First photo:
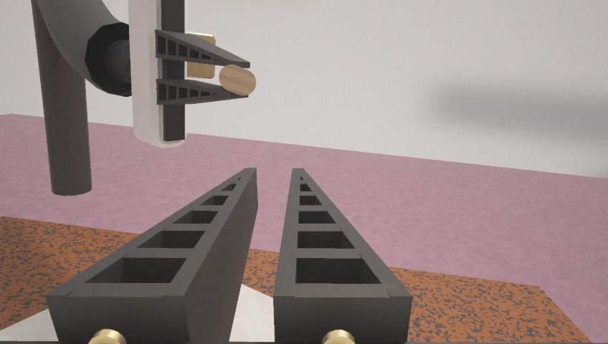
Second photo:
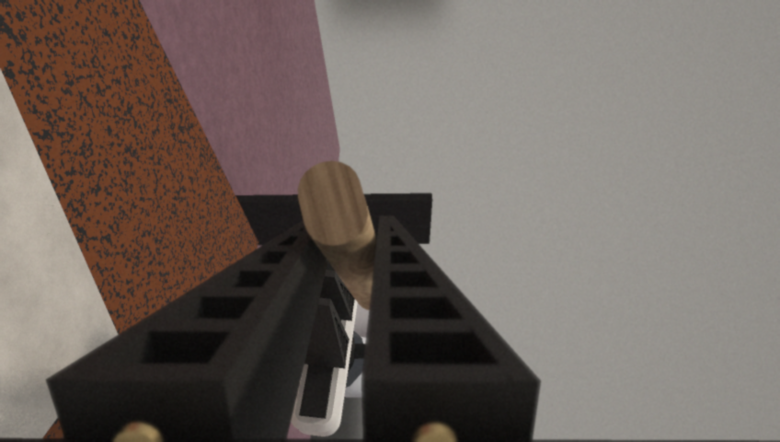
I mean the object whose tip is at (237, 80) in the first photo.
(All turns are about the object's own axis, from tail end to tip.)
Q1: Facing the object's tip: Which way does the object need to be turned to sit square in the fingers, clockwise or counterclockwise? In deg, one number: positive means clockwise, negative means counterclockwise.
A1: -16
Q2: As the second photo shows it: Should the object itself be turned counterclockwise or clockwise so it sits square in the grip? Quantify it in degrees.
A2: Clockwise, 16°
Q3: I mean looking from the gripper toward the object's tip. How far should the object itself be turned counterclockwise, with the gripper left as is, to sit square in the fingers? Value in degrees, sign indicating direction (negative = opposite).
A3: -16
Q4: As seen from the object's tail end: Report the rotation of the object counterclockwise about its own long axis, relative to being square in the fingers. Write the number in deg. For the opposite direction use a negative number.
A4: 16
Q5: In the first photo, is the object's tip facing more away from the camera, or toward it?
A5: Toward
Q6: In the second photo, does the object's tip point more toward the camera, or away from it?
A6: Away
